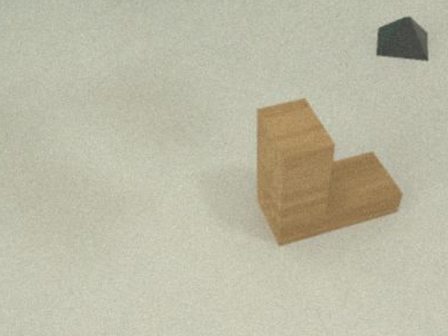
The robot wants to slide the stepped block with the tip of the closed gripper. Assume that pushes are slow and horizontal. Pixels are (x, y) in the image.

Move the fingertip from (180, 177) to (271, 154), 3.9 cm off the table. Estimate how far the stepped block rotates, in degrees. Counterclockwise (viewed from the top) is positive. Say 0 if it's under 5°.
-6
